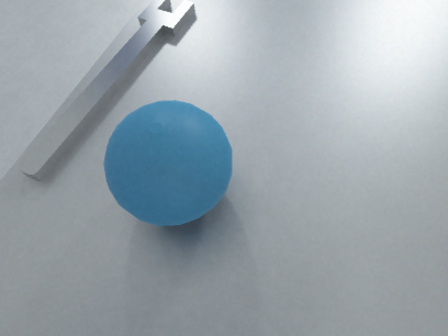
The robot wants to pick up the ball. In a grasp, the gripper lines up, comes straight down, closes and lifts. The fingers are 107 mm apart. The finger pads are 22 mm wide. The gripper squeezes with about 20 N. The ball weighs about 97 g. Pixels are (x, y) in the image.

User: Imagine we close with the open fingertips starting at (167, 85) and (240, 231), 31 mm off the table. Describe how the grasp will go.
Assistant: It's held firmly, and lifts cleanly.
